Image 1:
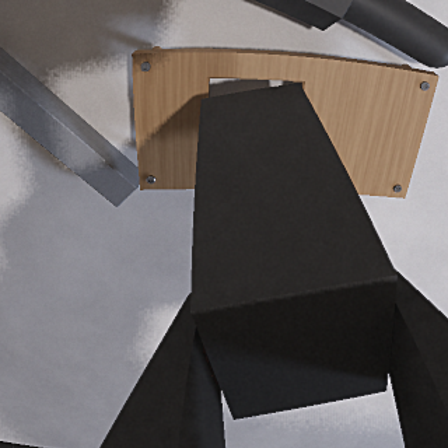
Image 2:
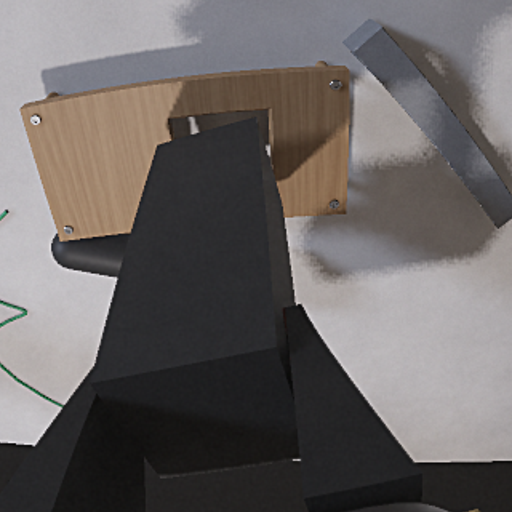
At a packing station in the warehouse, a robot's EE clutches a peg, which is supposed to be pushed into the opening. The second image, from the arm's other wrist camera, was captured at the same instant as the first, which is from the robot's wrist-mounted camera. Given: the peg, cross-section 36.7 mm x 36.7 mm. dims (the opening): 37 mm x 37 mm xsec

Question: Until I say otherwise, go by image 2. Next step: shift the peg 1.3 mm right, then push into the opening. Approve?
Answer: No. Swing the peg's tail end 2.5° right, pivoting on its leading end. Twist it 11.9° clockwise, as seen from its tail end. Then make that move, and push it straight in.
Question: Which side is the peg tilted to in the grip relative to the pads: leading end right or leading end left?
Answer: Right
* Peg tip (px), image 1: [257, 133]
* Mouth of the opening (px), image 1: [252, 121]
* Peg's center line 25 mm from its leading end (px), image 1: [262, 161]
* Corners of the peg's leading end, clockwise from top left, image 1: [201, 99], [299, 82], [307, 166], [219, 181]
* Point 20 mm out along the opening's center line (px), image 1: [254, 140]
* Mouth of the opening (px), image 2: [224, 158]
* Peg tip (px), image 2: [221, 174]
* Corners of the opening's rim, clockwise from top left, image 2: [169, 119], [269, 110], [274, 195], [183, 203]
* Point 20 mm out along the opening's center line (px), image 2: [225, 181]
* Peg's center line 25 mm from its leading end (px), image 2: [220, 207]
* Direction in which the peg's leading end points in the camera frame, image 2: [0.04, -0.72, 0.70]
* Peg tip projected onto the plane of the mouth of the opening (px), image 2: [220, 159]
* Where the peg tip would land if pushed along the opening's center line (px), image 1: [256, 121]
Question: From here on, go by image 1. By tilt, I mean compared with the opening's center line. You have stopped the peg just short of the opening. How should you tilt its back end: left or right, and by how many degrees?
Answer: Left, 2.6°
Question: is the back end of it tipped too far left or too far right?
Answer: right
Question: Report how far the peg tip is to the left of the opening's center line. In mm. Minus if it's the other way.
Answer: -1.4
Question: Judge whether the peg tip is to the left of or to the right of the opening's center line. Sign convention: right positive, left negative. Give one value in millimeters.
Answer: +1.4
